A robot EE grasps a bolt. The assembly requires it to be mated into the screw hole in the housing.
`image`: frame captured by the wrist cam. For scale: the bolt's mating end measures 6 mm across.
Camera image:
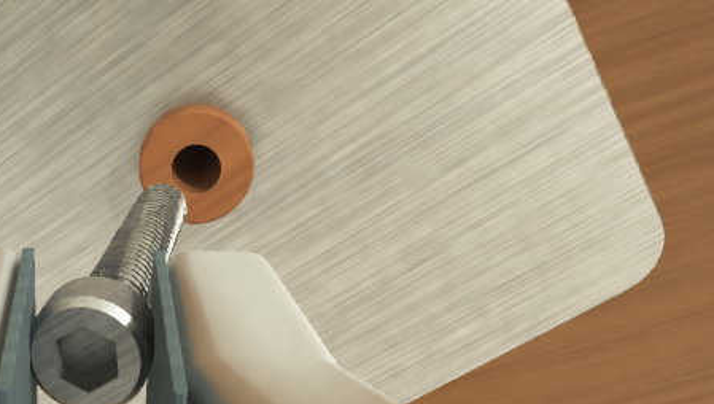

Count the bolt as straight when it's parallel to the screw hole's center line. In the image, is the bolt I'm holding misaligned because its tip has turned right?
Yes

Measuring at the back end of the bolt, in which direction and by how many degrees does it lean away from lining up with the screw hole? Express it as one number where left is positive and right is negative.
+6.6°

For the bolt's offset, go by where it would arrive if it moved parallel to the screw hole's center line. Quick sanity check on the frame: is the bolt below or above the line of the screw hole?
Above

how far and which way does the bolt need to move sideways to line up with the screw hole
4.5 mm right

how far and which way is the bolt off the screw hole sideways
4.5 mm left

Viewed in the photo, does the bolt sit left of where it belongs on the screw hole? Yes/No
Yes

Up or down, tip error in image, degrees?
Down 2.6°
